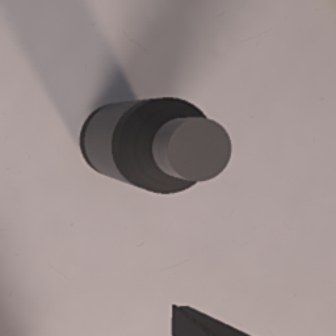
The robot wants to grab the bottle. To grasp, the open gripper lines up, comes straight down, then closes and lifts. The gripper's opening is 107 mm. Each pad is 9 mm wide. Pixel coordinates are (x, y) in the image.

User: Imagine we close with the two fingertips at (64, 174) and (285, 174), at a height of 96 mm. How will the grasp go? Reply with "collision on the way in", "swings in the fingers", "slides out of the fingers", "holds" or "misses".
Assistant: slides out of the fingers
